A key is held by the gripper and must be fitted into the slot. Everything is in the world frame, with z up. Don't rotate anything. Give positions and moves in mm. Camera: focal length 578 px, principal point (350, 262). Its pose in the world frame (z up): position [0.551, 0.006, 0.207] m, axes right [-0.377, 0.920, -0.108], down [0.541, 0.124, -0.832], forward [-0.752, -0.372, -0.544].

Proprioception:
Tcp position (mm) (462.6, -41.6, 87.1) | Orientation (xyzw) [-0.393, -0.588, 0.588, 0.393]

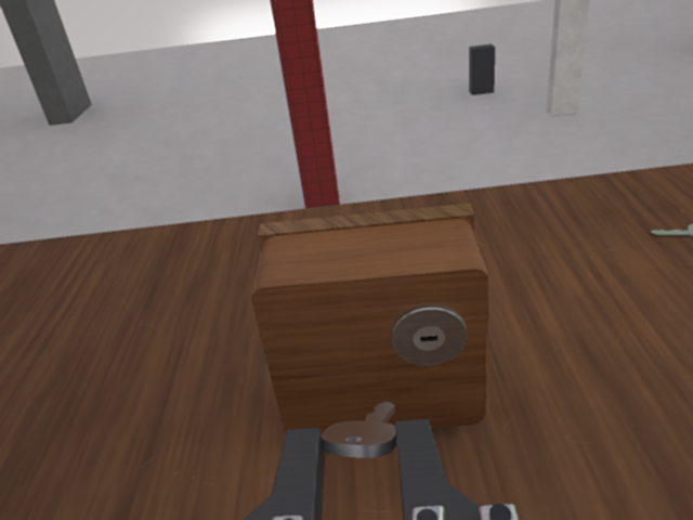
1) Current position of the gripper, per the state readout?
(462.6, -41.6, 87.1)
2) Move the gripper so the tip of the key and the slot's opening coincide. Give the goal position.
(418.0, -41.2, 77.2)
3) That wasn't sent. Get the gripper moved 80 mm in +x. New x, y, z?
(542.6, -41.6, 87.1)
